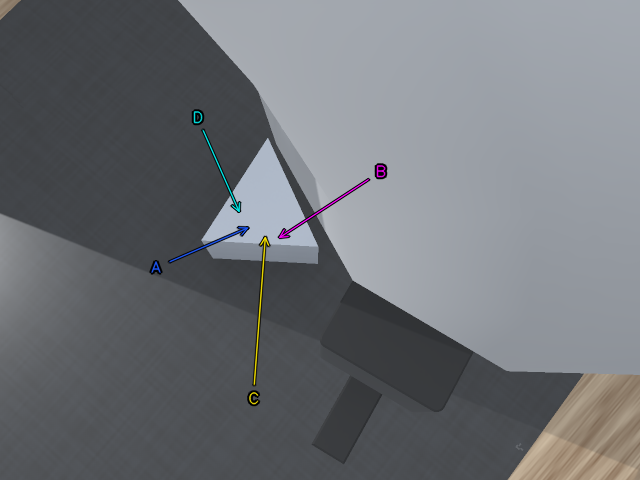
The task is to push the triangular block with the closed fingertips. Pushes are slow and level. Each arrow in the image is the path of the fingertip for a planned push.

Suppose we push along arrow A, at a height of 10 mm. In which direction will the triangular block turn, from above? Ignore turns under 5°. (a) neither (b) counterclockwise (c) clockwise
b

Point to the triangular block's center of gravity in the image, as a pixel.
(265, 218)
